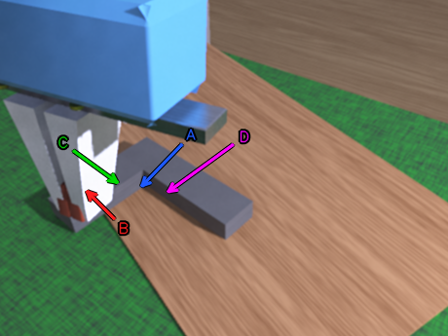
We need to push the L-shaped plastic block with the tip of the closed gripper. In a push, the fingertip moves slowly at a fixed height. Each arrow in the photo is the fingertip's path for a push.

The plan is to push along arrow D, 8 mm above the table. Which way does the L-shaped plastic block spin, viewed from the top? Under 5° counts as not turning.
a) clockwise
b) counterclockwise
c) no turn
a
